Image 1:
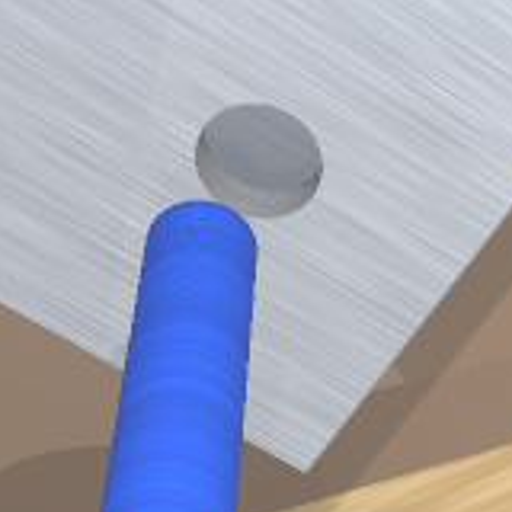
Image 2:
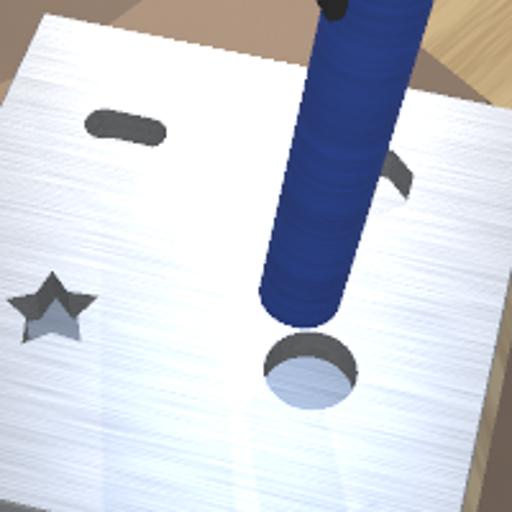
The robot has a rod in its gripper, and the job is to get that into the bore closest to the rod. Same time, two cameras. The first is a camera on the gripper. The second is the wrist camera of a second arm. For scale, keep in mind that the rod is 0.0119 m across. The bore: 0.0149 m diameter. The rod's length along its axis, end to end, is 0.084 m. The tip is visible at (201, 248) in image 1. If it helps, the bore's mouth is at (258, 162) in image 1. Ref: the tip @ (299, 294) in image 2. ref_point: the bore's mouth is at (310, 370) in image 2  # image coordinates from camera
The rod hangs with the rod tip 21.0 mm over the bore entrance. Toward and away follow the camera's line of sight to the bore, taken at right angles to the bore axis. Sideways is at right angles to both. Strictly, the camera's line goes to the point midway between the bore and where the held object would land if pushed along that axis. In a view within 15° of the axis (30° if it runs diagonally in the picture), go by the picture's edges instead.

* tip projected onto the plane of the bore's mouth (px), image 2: (291, 375)
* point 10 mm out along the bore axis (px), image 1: (246, 201)
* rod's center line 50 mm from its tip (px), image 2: (371, 24)
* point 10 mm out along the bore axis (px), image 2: (315, 333)
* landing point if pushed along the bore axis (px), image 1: (230, 161)

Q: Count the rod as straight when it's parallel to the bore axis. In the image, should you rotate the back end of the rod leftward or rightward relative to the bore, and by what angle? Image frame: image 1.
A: Leftward, 6°
